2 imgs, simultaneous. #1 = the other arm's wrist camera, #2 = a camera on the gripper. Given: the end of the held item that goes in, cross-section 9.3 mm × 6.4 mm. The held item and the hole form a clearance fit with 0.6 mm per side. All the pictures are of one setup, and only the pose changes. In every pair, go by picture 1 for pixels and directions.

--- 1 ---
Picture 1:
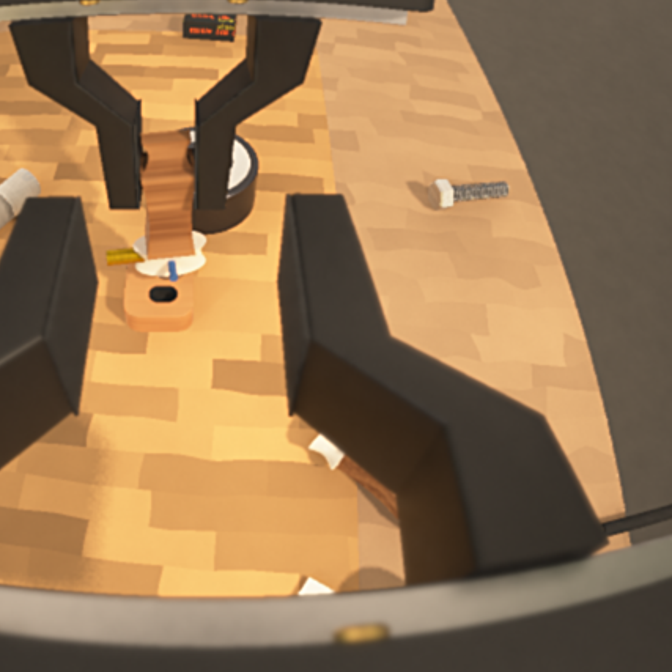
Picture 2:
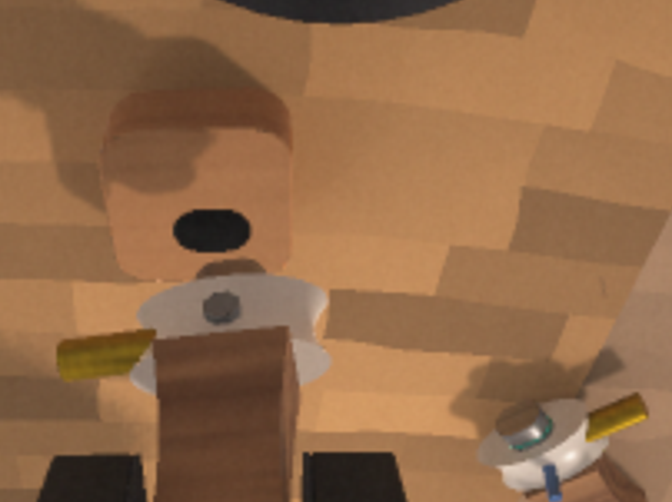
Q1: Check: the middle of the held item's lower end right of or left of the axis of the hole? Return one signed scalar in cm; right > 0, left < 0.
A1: 0.30

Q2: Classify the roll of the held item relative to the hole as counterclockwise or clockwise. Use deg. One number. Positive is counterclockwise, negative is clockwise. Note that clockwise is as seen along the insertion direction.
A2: 7

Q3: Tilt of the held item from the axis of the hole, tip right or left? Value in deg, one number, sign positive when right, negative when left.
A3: 0

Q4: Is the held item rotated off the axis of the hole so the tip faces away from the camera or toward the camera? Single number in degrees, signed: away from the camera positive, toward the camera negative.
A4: 0

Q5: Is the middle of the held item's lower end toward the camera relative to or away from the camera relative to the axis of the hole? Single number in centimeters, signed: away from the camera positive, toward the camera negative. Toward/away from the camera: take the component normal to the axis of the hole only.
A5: 0.10

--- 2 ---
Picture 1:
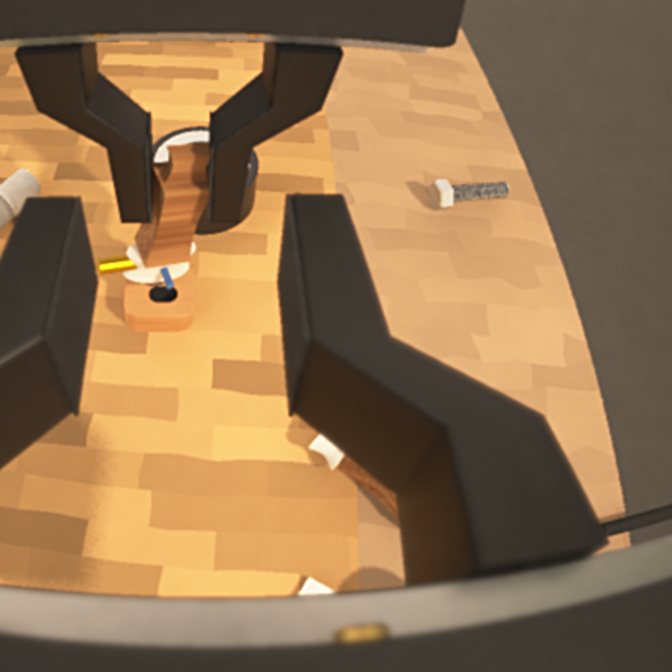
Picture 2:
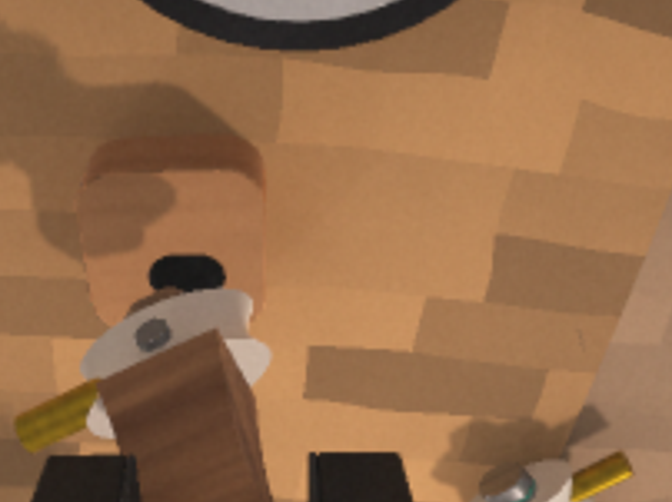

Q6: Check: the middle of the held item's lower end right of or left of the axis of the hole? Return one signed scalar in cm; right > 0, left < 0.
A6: -0.30

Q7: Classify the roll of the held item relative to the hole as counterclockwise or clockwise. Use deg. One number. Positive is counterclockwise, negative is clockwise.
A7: 20

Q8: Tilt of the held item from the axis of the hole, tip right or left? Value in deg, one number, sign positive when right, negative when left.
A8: -12

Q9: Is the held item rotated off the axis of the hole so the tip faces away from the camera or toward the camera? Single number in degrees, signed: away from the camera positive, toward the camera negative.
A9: 2

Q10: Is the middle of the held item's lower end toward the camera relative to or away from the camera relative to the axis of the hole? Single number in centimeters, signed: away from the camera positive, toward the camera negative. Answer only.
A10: 0.08

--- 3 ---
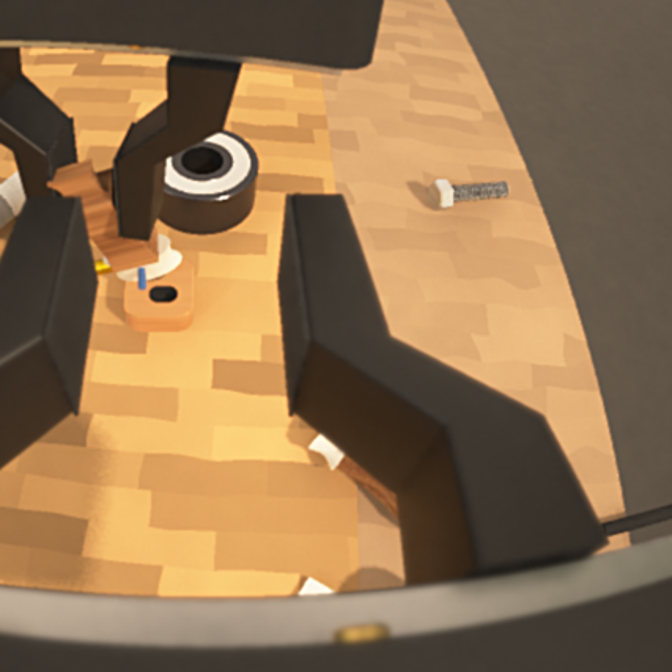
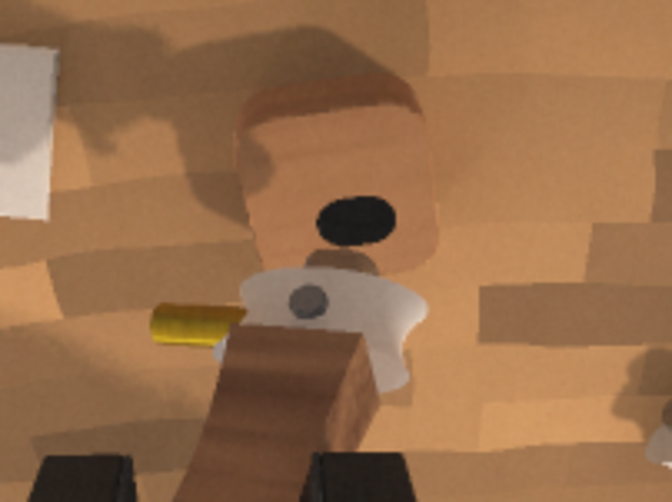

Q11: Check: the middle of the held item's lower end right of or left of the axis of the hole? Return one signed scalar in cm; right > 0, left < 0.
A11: -0.24

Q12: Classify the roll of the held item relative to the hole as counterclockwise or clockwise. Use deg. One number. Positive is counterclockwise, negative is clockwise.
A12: 2

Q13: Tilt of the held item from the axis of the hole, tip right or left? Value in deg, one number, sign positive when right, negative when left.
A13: 20

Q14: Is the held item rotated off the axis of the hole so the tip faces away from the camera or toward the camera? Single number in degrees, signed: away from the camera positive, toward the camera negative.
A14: 8

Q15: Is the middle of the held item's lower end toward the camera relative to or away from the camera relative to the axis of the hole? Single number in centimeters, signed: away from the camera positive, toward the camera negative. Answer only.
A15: 0.10

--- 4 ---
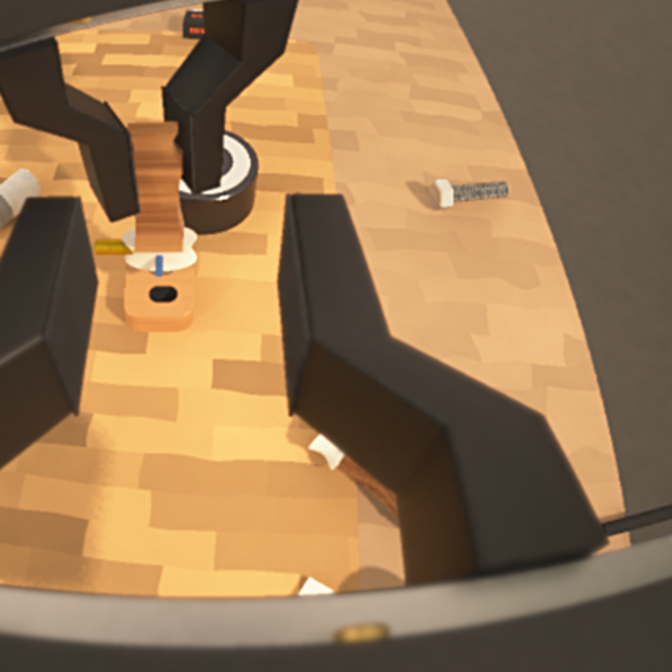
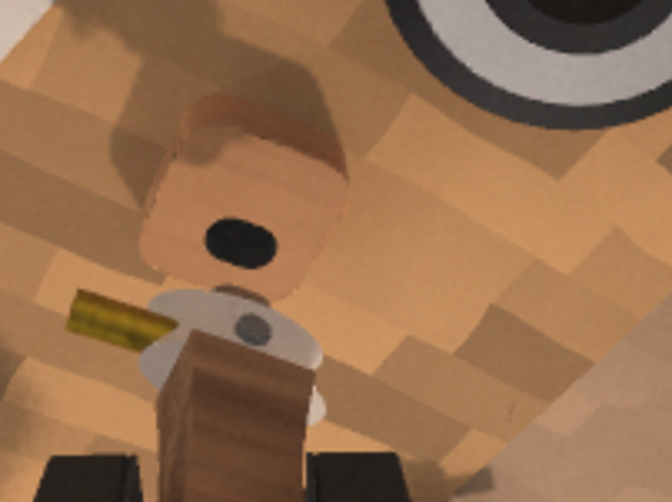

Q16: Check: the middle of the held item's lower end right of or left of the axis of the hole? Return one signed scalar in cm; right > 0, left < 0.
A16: -0.01

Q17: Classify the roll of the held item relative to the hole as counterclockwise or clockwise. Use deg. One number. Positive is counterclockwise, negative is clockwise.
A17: 0

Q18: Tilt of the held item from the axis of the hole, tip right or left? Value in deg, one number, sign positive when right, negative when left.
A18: 0

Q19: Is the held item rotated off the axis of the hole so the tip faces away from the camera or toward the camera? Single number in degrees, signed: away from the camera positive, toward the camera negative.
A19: 0

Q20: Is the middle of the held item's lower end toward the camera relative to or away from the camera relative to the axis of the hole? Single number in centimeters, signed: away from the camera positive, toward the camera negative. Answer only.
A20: -0.01

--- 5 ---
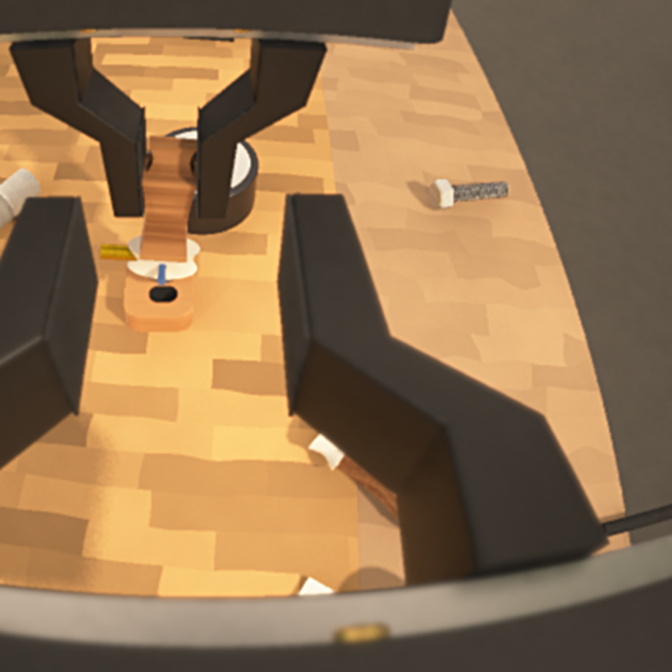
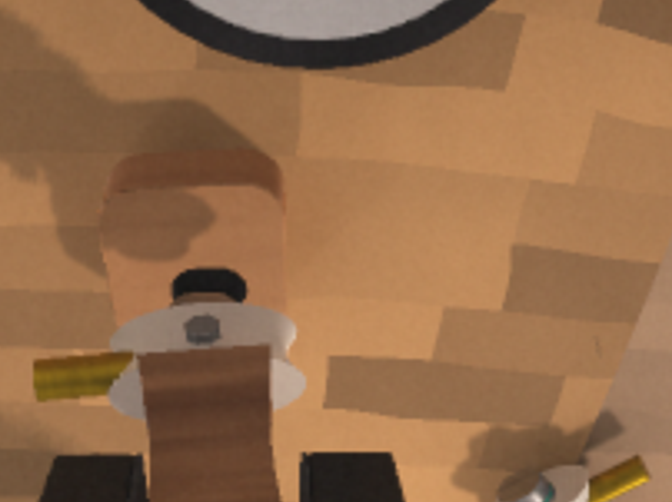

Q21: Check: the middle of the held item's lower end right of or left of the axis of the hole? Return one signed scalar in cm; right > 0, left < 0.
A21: -0.03

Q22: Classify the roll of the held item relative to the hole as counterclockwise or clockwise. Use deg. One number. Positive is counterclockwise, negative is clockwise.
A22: -1

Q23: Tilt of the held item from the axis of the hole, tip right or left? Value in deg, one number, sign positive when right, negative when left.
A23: -5

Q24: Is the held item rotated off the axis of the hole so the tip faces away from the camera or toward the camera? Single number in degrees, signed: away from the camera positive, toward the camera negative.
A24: 0

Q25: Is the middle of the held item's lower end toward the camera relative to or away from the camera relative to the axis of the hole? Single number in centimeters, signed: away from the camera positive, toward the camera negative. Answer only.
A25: 0.21
